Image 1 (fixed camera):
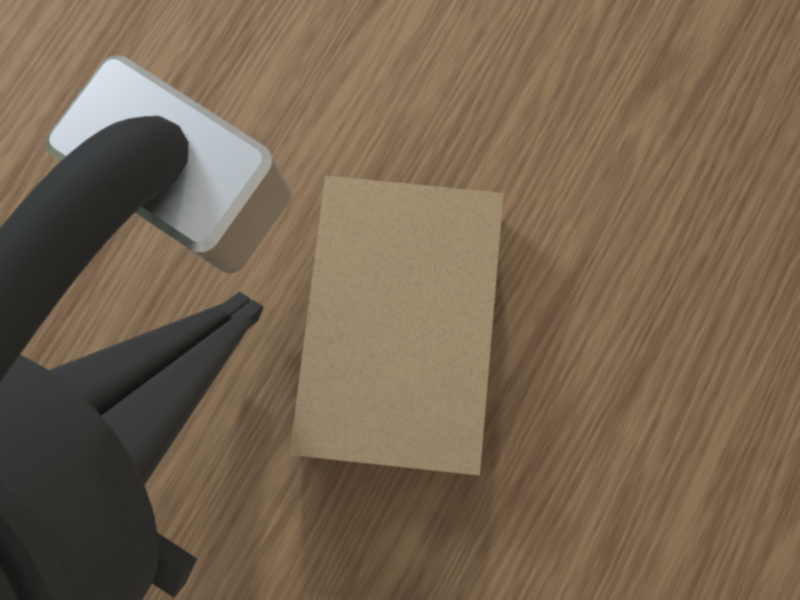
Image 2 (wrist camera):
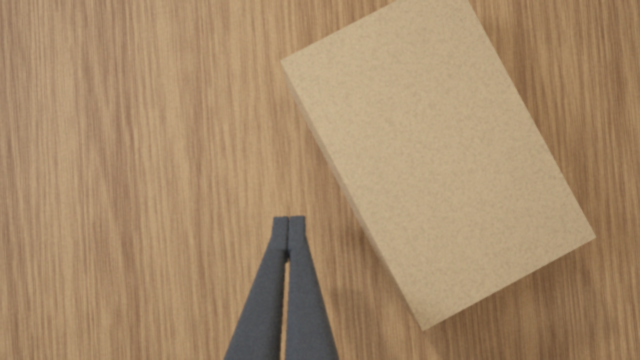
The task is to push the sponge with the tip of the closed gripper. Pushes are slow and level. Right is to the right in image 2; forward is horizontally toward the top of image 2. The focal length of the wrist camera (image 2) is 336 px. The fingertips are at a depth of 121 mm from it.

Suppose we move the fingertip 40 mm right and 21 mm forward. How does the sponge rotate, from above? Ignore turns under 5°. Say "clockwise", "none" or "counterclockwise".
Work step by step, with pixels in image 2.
The push goes from (289, 223) to (399, 164).
In image 2, it goes mostly right.
The center of mass is at (424, 153). Projected to the push's height, it's at (429, 151).
The push's line passes through the center of mass.
Pushing right, through the center of mass, slides it with almost no turn.
Answer: none

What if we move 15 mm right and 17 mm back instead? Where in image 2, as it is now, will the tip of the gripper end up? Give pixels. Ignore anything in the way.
(332, 270)
